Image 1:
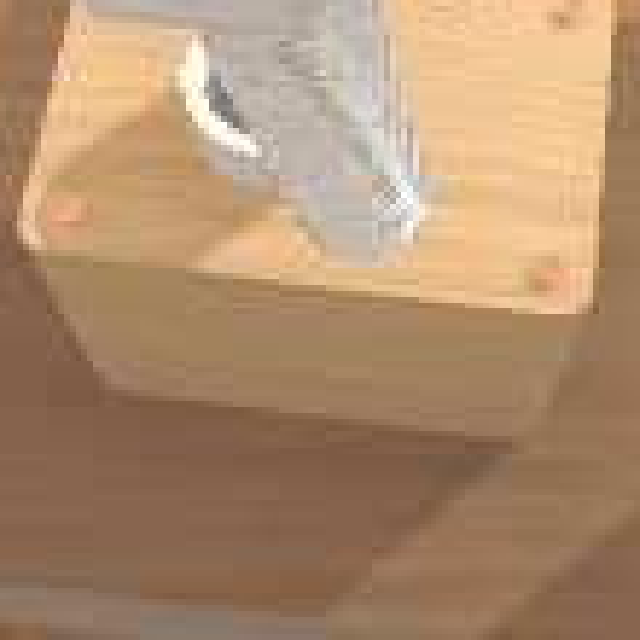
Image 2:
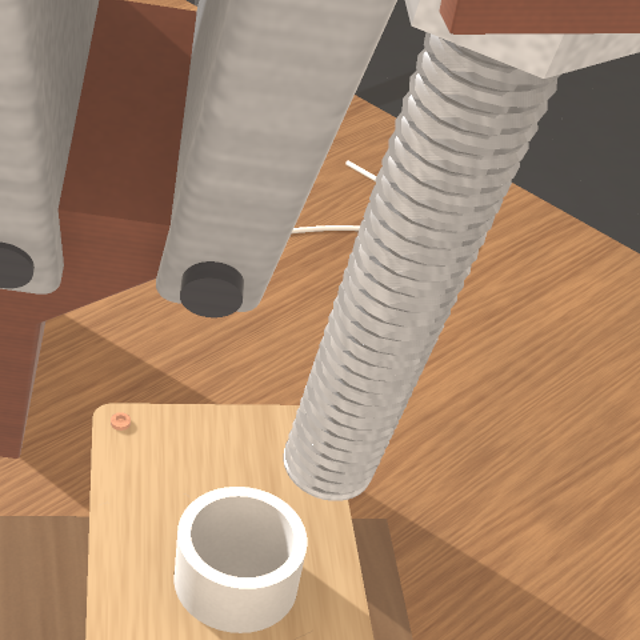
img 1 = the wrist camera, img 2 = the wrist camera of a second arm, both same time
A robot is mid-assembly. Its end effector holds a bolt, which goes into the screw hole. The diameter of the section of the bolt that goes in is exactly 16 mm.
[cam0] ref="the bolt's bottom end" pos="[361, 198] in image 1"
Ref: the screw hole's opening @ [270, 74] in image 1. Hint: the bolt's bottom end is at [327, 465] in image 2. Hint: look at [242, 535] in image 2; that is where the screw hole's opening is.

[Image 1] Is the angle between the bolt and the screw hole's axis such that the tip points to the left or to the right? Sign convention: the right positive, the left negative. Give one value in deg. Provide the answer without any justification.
7
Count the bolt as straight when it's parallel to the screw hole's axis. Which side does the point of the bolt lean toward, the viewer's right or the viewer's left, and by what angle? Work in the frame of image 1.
The viewer's right, 7°
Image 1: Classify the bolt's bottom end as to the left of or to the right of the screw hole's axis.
right
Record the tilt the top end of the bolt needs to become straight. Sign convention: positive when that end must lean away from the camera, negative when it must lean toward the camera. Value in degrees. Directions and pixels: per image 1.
3°
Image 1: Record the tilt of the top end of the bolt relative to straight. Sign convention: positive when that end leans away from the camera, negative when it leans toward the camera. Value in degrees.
-3°
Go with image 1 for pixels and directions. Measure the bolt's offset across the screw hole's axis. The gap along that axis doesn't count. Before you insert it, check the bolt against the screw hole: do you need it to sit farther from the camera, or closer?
Farther
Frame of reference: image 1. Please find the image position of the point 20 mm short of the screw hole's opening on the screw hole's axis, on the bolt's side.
[261, 1]
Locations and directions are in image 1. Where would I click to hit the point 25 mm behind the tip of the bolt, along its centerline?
[335, 131]
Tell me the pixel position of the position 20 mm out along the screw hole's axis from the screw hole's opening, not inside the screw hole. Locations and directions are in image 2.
[254, 452]
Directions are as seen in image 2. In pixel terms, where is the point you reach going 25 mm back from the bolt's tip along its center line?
[366, 368]
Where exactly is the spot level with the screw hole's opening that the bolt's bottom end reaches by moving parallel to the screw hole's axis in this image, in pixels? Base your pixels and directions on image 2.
[325, 474]
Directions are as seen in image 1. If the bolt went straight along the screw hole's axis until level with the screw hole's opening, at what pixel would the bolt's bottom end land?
[361, 205]
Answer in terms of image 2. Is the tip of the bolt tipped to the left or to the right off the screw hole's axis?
left
